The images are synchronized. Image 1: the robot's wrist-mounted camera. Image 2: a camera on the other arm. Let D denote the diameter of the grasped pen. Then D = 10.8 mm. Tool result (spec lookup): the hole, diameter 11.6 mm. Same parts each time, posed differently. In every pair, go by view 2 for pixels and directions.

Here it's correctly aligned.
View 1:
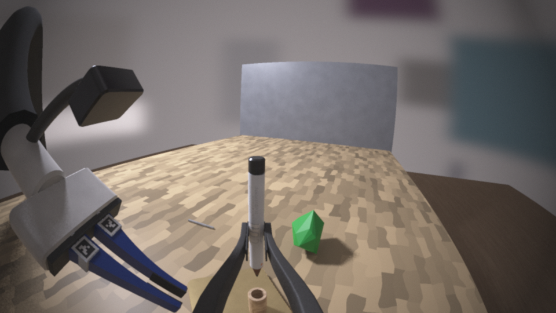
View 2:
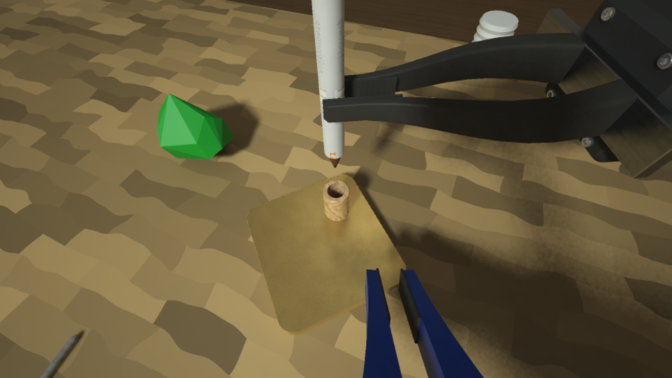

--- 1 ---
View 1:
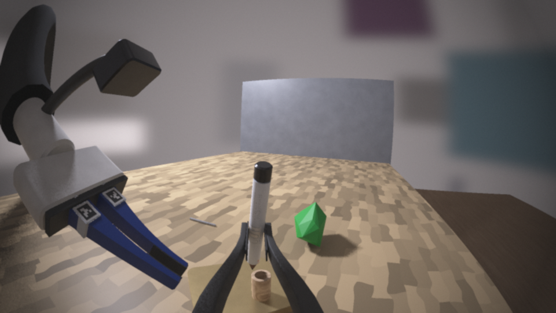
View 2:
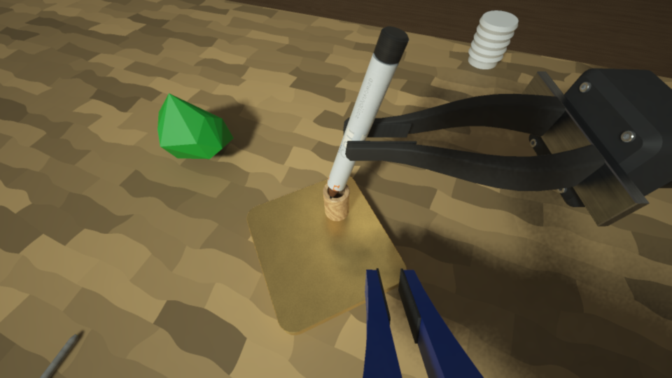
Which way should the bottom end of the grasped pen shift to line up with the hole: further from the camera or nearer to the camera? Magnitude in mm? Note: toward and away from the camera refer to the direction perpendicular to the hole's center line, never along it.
further, 7.6 mm
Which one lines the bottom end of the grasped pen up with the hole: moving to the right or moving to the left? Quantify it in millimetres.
right, 3.7 mm
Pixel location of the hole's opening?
(336, 190)

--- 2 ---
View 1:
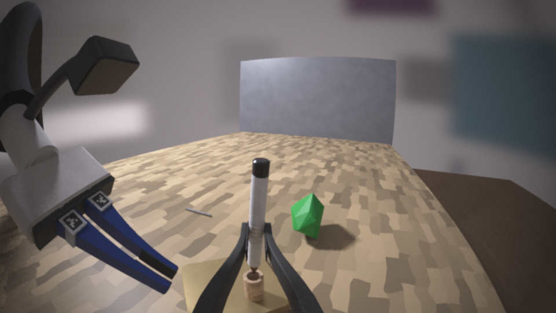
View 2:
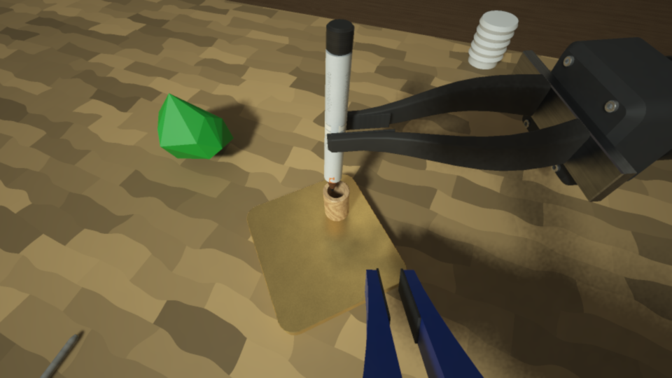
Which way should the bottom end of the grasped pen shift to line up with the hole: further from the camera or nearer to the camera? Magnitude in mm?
nearer, 0.1 mm
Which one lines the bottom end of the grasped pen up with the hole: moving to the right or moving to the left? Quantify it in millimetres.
right, 2.5 mm
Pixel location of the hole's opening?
(336, 190)
